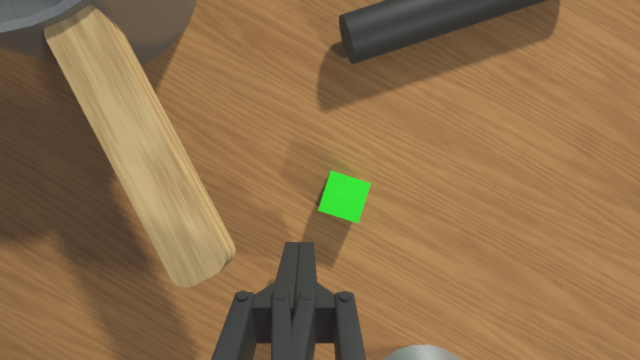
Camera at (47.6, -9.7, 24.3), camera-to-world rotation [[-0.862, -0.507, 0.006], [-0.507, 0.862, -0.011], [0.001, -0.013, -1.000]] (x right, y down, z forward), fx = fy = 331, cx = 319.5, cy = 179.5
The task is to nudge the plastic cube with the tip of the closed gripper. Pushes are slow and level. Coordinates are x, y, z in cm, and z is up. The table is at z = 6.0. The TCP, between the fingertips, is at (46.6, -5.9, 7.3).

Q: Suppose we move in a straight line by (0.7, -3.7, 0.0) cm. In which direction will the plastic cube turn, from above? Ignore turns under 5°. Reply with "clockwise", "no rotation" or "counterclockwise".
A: clockwise

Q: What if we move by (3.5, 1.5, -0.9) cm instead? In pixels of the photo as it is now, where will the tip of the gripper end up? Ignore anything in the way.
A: (231, 245)
